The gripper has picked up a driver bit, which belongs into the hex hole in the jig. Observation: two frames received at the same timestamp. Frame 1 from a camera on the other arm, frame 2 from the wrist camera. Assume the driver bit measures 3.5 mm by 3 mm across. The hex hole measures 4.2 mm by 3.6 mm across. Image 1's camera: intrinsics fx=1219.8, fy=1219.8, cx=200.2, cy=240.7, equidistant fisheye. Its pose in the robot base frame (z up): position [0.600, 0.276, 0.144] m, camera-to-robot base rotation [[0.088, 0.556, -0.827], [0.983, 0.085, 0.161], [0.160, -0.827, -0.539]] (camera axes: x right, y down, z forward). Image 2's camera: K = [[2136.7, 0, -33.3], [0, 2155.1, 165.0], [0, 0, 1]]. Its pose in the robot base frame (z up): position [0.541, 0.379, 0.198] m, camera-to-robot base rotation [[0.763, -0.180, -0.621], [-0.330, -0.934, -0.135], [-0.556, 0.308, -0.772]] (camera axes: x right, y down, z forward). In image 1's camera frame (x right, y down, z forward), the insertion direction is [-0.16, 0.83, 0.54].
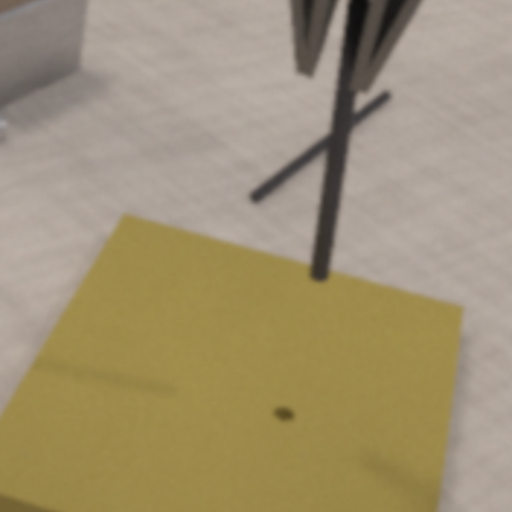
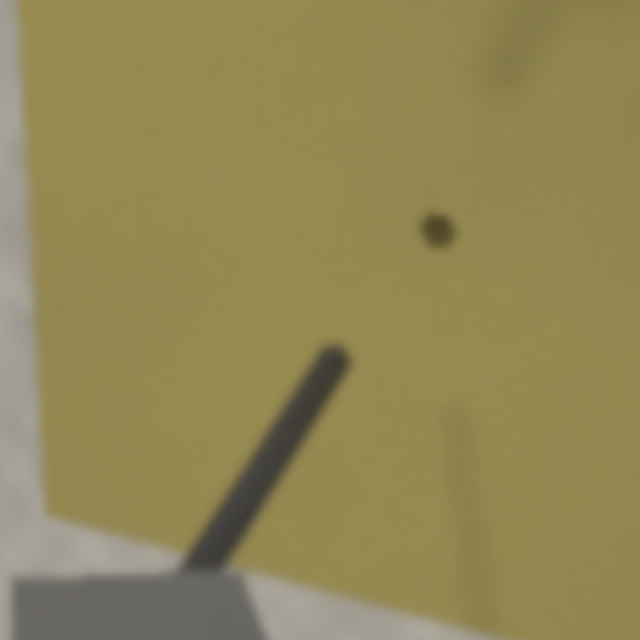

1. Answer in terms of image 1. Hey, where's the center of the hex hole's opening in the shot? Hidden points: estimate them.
(284, 413)

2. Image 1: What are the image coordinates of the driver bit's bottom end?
(318, 276)

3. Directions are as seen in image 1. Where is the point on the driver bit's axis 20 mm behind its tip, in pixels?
(334, 174)

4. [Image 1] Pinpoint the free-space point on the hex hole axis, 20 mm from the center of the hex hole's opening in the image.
(308, 324)

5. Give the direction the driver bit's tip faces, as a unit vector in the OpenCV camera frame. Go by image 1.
[-0.05, 0.77, 0.63]

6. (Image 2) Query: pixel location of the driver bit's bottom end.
(335, 358)

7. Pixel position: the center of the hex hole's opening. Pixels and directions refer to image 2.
(438, 231)

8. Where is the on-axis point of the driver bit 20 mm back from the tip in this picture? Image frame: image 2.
(261, 474)

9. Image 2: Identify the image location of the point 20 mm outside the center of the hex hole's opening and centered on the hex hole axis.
(355, 302)

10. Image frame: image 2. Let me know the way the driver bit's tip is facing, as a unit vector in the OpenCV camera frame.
[0.44, -0.39, 0.81]

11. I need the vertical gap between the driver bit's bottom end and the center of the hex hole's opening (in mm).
31.8

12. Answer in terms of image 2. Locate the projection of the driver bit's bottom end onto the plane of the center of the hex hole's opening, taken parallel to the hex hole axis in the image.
(469, 238)

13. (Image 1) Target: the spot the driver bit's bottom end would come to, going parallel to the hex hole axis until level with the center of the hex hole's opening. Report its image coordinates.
(279, 425)

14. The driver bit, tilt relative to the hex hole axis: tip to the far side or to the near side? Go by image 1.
far side

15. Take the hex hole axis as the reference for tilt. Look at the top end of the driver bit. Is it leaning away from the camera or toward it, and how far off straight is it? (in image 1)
Toward the camera, 7.3 degrees

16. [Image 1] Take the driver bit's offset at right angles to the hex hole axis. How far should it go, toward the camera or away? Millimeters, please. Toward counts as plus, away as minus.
-3.3 mm

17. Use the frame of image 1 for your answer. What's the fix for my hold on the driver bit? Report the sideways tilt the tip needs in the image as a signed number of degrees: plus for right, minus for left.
-4.5°

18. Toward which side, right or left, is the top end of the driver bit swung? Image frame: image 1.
left

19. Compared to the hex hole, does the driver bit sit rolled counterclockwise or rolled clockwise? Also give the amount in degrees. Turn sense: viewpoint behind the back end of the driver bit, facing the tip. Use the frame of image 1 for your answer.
Can't tell exactly from this view: probably between 31.0° clockwise and 8.0° counterclockwise. A closer look or another angle would help.

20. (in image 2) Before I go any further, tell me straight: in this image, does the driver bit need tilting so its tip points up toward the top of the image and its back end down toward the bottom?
No

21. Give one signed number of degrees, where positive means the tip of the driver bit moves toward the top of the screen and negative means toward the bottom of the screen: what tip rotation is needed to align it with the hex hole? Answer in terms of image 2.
-3.8
